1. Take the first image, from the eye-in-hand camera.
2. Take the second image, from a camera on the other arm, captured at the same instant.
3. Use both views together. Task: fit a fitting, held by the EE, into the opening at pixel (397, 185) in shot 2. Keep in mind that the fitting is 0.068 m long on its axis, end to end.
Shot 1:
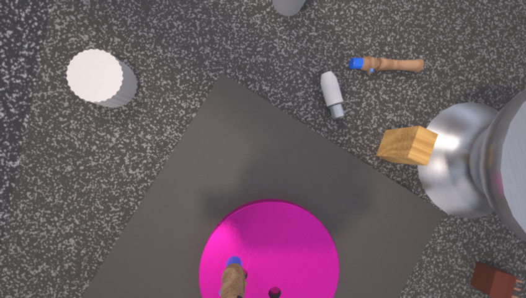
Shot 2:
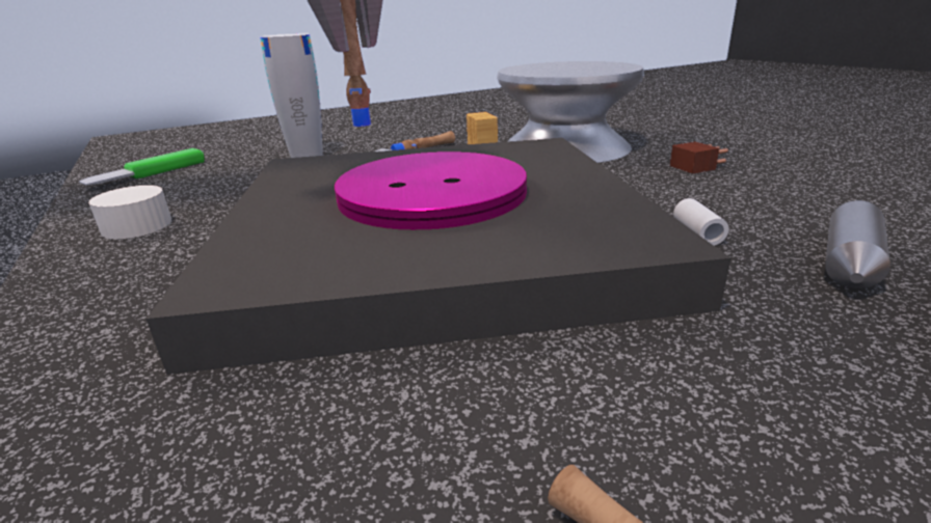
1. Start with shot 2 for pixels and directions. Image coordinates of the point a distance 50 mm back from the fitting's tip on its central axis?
(348, 26)
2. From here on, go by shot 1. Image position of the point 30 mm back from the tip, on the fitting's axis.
(232, 294)
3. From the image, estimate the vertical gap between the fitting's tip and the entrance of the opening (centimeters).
3.0 cm
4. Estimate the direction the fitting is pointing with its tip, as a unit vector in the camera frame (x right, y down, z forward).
[-0.12, 0.07, 0.99]
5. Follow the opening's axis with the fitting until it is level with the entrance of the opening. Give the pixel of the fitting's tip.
(236, 241)
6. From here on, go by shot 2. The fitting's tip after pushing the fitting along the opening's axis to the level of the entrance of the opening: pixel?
(369, 177)
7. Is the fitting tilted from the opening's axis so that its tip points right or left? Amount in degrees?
right, 1°
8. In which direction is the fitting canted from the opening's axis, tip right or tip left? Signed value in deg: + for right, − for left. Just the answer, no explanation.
1
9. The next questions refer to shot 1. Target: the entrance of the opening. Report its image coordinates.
(241, 274)
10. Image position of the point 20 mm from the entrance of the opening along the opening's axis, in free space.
(240, 293)
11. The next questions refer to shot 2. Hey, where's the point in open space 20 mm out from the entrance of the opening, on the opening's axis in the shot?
(393, 148)
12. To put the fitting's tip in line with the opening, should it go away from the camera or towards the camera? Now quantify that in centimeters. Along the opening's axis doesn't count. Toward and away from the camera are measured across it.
towards, 2.0 cm
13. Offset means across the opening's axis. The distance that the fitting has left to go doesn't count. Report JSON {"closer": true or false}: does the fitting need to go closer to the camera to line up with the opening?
{"closer": true}
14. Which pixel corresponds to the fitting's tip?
(362, 125)
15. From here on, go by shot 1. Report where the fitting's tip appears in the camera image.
(234, 263)
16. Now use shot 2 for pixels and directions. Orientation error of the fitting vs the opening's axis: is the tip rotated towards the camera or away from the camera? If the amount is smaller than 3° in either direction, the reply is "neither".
towards
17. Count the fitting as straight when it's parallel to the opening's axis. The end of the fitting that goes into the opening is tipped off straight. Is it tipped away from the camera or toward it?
toward
